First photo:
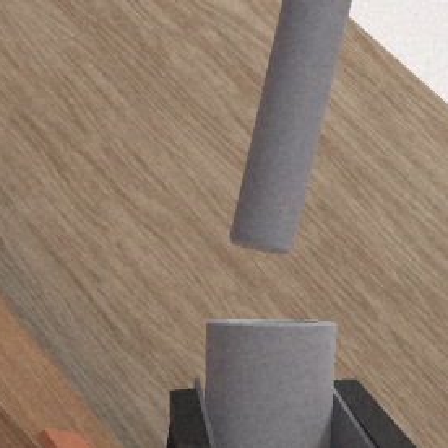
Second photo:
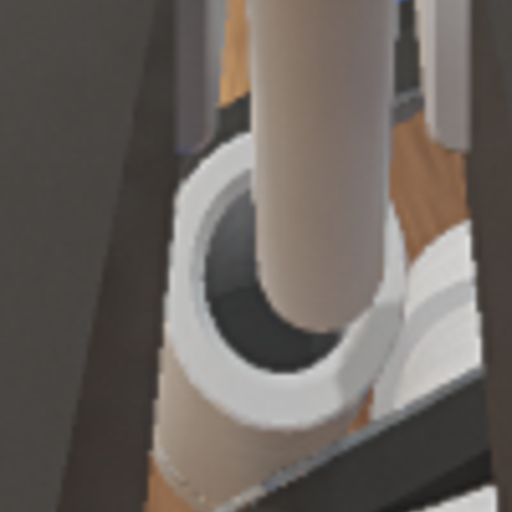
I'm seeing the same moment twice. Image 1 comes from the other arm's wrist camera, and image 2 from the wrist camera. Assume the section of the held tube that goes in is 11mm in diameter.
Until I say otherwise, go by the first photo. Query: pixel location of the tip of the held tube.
x=259, y=247
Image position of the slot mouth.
x=270, y=321
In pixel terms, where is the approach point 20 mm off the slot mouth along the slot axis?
x=274, y=204
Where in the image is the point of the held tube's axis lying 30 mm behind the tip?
x=302, y=65
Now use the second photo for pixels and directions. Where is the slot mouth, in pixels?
x=284, y=270
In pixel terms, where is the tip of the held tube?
x=321, y=261
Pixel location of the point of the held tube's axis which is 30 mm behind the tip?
x=321, y=80
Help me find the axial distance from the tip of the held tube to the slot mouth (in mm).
13 mm
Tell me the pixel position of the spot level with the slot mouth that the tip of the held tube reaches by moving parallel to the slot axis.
x=308, y=295
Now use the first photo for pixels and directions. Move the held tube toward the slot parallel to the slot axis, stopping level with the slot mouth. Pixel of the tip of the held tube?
x=257, y=321
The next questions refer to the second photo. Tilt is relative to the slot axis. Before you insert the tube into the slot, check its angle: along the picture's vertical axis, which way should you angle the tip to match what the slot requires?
Up
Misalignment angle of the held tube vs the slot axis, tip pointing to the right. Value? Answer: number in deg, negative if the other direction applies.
+5.5
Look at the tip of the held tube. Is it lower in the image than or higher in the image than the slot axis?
lower
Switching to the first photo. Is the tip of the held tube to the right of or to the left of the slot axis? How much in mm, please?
left, 2 mm
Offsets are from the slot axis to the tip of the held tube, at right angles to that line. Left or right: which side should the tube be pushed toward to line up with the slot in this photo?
right
